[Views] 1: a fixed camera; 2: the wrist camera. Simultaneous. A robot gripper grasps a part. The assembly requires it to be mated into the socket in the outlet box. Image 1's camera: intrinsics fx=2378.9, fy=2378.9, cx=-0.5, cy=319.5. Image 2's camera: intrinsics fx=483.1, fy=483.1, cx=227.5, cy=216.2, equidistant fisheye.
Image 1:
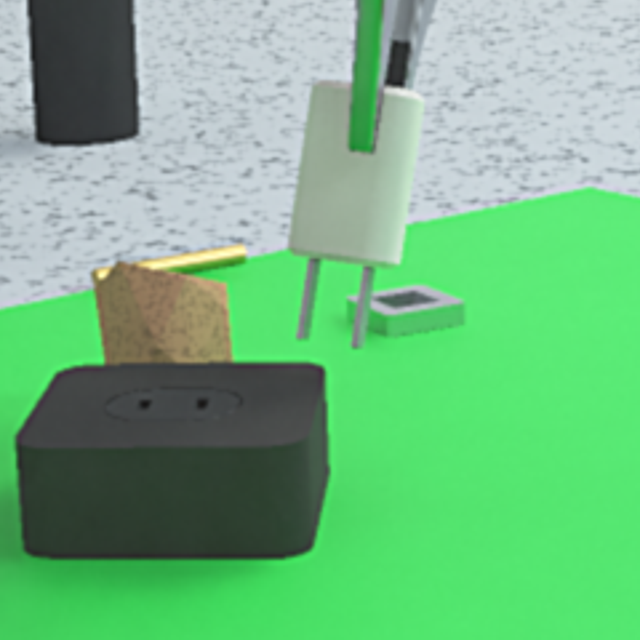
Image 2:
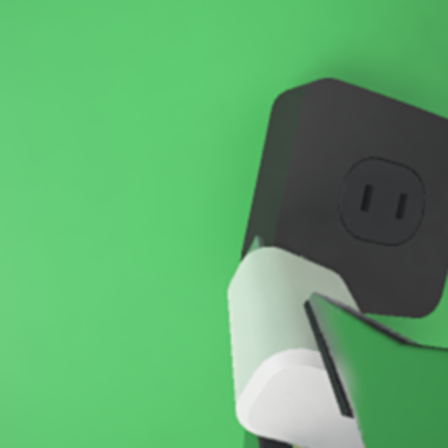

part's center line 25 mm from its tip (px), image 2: (291, 305)
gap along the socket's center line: 0.77 cm
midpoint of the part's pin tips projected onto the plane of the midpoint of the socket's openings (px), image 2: (266, 251)
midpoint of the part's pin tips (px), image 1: (329, 344)
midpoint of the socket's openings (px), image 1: (172, 404)
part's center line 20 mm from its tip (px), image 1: (343, 256)
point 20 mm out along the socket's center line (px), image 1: (167, 316)
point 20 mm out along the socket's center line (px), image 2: (426, 209)
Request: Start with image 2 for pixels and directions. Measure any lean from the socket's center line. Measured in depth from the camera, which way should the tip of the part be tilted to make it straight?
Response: Toward the camera
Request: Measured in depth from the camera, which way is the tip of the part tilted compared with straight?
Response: Away from the camera
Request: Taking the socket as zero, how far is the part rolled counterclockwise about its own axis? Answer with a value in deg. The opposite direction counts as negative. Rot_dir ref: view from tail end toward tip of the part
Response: -11
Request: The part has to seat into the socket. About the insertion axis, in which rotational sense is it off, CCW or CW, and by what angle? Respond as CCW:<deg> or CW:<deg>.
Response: CW:11
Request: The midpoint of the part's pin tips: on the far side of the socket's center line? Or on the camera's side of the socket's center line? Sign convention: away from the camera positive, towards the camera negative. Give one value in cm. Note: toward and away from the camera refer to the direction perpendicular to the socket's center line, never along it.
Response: -3.15
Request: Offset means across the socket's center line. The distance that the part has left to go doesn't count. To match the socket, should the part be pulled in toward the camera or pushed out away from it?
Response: Pushed out
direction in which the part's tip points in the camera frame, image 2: [-0.03, -0.32, 0.95]
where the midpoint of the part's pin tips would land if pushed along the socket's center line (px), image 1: (330, 377)
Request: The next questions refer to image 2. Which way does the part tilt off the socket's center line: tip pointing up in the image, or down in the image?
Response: up
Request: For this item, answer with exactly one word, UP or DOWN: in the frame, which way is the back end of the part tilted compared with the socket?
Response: DOWN
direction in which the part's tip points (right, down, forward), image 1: [-0.15, 0.99, 0.05]
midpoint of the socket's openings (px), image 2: (384, 202)
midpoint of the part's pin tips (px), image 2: (276, 256)
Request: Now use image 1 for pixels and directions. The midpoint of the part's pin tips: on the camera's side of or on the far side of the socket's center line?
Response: far side
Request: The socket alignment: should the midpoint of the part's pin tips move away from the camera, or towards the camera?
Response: towards
